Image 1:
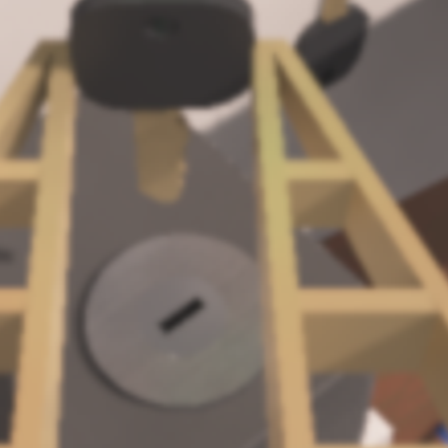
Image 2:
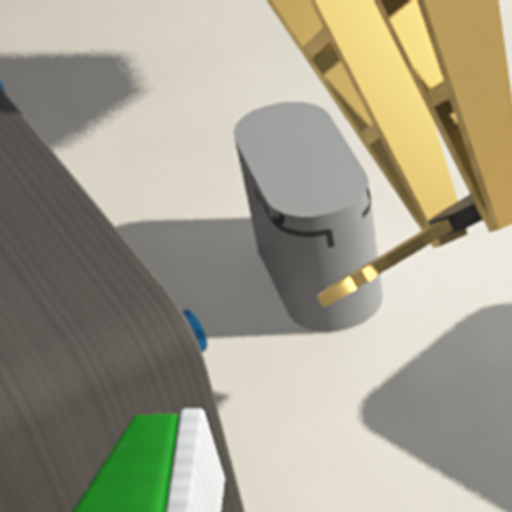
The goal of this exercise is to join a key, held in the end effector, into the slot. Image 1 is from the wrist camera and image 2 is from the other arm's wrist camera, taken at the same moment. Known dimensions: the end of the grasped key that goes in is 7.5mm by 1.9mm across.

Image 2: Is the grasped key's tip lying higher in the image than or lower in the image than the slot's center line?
lower
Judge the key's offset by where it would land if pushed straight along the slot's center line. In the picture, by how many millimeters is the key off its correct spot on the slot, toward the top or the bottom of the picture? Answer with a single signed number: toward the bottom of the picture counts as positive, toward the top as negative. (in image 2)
+4.1 mm
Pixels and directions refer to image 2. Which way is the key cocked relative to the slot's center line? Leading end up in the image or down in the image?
down
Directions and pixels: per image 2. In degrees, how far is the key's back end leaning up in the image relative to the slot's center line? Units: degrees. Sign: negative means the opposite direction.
7
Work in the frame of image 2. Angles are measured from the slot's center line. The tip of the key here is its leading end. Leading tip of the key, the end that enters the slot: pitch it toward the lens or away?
Toward the lens
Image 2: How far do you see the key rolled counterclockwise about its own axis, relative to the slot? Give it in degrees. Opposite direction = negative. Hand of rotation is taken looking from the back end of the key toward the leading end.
-38
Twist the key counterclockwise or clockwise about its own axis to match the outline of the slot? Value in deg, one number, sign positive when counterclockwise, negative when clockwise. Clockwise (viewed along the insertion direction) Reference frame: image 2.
38
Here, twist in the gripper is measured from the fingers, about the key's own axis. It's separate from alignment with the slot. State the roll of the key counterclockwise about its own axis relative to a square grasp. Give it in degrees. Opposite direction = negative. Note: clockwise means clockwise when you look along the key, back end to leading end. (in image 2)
0
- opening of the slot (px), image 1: (181, 315)
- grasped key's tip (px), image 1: (167, 194)
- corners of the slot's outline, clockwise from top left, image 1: (156, 324), (197, 295), (207, 305), (166, 335)
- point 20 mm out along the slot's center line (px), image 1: (176, 239)
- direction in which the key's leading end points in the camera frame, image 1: [0.02, 0.57, 0.82]
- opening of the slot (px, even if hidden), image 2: (161, 340)
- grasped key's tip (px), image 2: (321, 301)
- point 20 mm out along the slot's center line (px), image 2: (285, 286)
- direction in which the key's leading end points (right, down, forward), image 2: [-0.79, 0.54, -0.27]
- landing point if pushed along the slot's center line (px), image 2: (172, 367)
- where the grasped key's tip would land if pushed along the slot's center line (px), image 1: (174, 291)
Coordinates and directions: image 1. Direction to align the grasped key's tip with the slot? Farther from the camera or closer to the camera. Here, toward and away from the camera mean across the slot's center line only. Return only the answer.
closer
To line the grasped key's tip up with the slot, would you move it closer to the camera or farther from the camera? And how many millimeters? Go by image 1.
closer, 4.2 mm
